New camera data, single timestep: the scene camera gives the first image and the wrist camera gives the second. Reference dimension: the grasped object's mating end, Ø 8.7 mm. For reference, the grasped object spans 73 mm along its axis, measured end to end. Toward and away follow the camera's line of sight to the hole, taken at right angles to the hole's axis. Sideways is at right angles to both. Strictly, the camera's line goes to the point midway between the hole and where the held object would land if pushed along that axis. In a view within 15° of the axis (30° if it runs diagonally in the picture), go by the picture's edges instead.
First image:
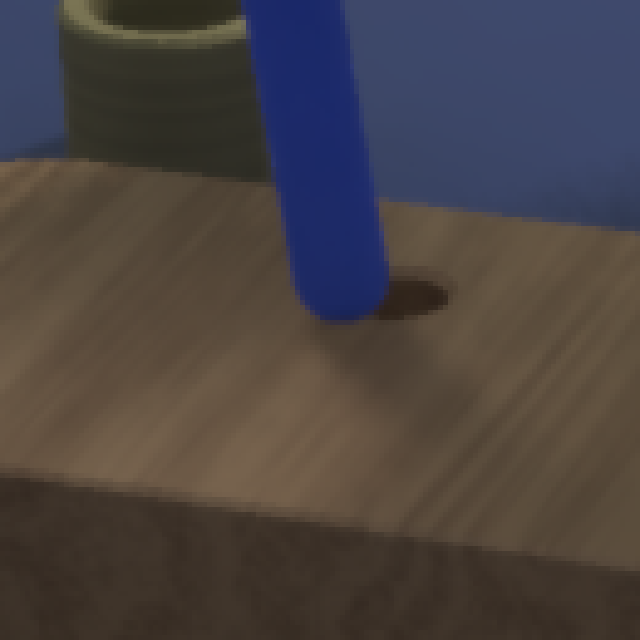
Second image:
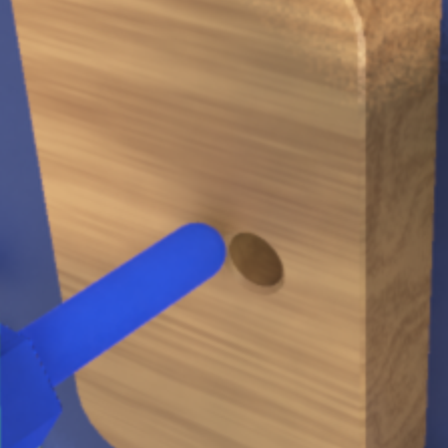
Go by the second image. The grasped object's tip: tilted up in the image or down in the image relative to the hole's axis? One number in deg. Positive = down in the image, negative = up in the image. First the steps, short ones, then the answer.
Tip at (214, 239)
30 mm back along its center line: (75, 332)
If it were straight, that would be at (89, 354)
The difference has a component of 25.1 px up in the image
At about 7.37 px/mm, that's 25.1 / 7.37 = 3.4 mm
Its back end leans asin(3.4 / 30) = 7° that way, so its tip points down in the image
So: 7
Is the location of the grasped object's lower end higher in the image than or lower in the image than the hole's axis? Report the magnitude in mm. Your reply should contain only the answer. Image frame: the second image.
higher, 6.4 mm
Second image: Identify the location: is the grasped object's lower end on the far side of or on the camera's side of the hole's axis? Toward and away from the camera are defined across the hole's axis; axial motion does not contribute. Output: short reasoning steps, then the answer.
The second image: tip at (214, 239), hole at (252, 263)
The first image: tip at (348, 316), hole at (397, 291)
Let g be the gap along the axis, d the offset away from the second image's camera, and s the offset downward in the second image
s ≈ -6.4 mm
In the second image it looks 1.6 mm out along the axis: 0.76 g + 0.65 d + 0.01 s = 1.6
In the first image it looks -2.0 mm out along the axis: 0.9 g - 0.39 d + 0.21 s = -2.0
Solving: g = 0.3 mm, d = 2.3 mm
So: far side
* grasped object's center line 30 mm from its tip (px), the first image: (295, 20)
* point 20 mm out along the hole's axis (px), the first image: (387, 92)
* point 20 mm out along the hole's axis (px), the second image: (173, 339)
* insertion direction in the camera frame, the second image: [0.60, -0.52, 0.61]
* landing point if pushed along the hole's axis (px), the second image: (215, 238)
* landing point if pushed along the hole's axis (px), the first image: (348, 318)
